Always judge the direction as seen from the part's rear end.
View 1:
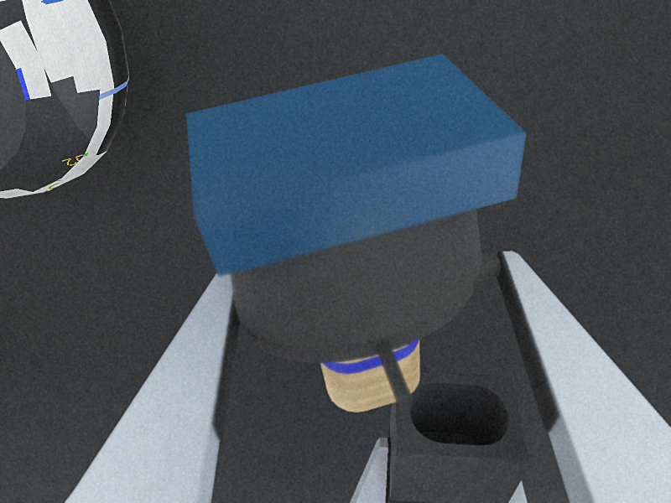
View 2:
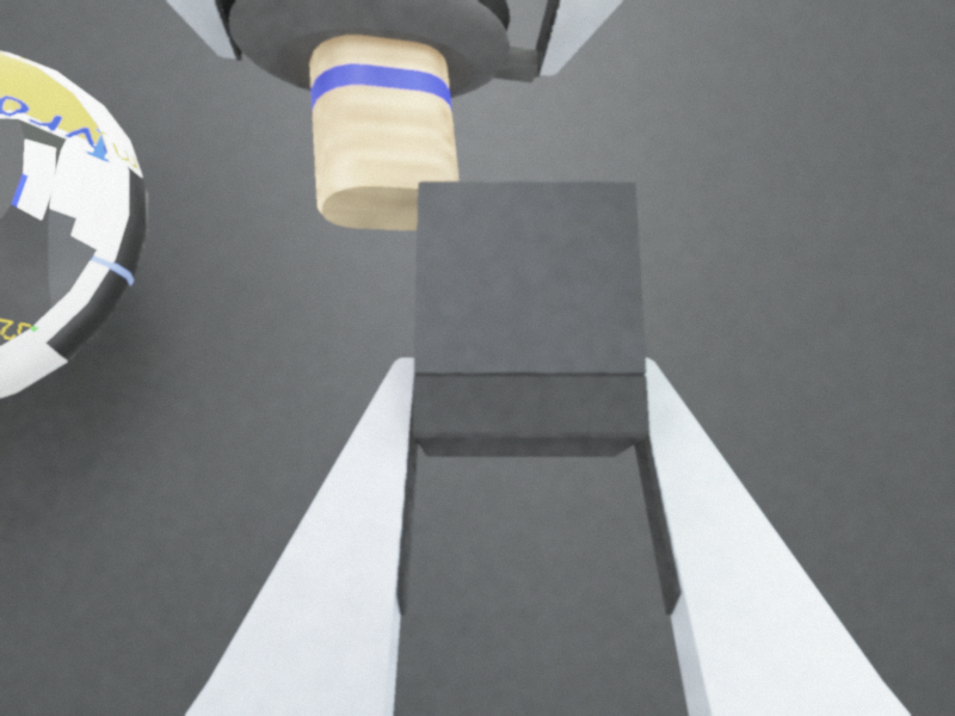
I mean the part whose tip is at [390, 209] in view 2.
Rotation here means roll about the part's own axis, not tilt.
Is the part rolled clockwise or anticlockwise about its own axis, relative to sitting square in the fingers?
Anticlockwise

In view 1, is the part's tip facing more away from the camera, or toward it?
Away
